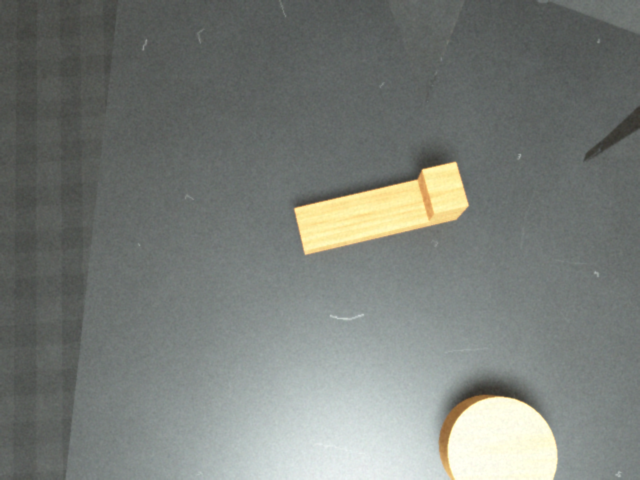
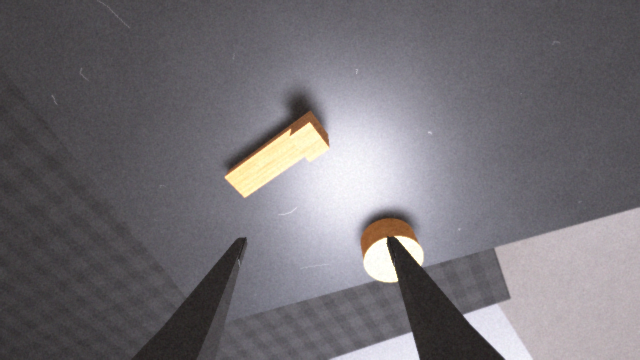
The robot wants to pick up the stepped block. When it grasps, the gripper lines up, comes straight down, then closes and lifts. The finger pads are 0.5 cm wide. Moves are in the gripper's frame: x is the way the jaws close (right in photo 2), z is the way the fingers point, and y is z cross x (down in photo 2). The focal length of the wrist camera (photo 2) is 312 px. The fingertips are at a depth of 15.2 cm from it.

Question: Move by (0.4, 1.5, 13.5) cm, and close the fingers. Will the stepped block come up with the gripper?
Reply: No
